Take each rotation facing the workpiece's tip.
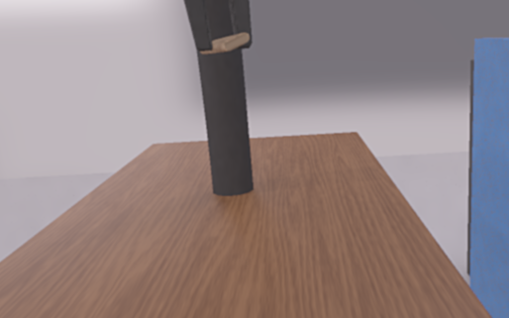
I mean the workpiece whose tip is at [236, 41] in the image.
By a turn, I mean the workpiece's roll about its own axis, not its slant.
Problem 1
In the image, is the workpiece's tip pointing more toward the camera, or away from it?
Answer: Toward
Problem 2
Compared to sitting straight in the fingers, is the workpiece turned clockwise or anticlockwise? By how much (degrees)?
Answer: Anticlockwise, 21°
